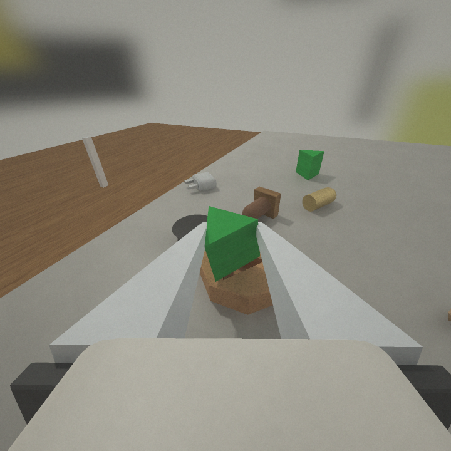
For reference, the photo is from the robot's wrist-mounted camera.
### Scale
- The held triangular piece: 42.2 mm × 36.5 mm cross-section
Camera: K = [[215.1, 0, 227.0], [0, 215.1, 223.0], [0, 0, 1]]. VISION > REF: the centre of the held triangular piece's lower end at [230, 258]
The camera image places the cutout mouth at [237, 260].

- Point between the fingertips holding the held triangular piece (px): [231, 225]
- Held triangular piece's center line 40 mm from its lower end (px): [223, 224]
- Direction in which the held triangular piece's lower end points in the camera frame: [0.14, 0.72, 0.68]
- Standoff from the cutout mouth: 7.2 mm
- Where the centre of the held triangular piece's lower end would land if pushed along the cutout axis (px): [231, 264]
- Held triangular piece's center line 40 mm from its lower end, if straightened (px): [230, 219]
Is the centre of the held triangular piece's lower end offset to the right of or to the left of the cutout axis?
Left
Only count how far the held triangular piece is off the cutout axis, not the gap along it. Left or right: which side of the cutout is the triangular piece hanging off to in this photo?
left
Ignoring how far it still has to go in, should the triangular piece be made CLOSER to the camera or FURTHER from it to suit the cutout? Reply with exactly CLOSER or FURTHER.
FURTHER
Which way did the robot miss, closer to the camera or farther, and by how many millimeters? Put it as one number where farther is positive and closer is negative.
-5.9 mm
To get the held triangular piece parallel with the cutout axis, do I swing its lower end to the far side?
No
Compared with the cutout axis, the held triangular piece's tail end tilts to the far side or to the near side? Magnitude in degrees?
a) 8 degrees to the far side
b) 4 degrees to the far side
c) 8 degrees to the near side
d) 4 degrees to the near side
c
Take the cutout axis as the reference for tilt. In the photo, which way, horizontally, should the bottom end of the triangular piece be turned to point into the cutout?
Left
